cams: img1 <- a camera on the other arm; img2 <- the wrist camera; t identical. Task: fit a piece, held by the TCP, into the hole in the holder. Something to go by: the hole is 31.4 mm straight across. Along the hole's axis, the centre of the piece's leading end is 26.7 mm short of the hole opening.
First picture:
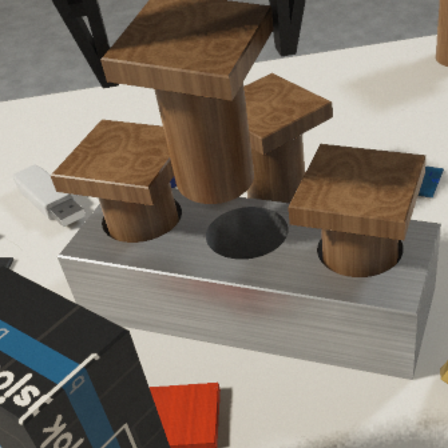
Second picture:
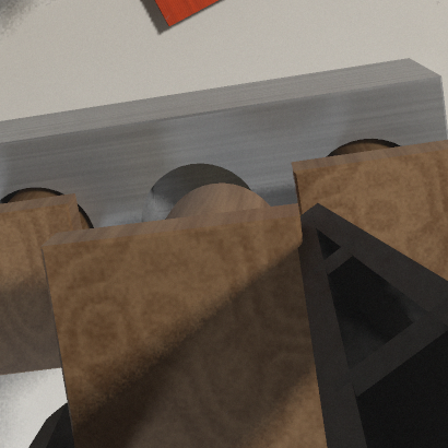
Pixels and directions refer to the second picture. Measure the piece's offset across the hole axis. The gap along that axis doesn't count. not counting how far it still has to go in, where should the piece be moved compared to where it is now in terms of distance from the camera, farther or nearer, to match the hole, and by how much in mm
farther, 6 mm
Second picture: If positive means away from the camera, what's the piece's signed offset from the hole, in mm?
-6 mm
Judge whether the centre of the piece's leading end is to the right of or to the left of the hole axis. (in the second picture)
right
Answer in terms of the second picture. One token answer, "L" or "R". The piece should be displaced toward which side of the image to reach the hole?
L
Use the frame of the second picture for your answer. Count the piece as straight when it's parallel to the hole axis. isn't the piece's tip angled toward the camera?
no
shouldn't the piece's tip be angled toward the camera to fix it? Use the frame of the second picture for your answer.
yes
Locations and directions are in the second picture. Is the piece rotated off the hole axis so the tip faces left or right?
right
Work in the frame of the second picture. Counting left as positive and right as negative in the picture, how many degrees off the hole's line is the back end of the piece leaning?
5°
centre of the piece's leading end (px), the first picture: (215, 177)
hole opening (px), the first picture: (246, 232)
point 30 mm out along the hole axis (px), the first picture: (236, 165)
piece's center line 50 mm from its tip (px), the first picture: (192, 47)
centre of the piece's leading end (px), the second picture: (222, 243)
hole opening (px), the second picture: (201, 221)
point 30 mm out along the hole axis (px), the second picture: (193, 270)
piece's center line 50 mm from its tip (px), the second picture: (191, 344)
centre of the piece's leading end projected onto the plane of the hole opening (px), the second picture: (225, 203)
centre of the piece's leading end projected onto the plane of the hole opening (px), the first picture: (225, 235)
